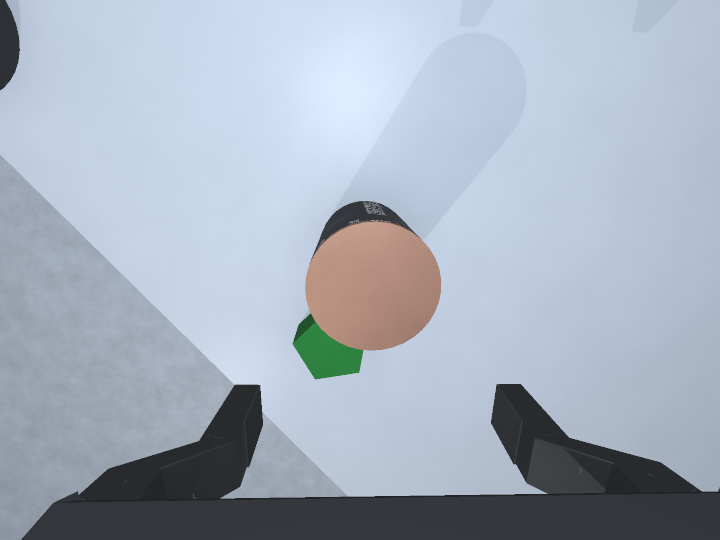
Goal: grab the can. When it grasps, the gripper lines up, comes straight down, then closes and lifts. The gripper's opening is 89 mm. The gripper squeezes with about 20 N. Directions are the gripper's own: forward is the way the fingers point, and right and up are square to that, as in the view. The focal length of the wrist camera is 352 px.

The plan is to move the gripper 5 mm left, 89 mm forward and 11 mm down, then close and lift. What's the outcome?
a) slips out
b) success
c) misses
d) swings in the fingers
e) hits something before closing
a

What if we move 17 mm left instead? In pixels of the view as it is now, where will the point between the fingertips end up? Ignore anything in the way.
(334, 404)

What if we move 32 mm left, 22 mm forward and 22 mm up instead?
(301, 325)

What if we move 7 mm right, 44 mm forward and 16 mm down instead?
(385, 374)

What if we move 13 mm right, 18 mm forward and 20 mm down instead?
(402, 416)
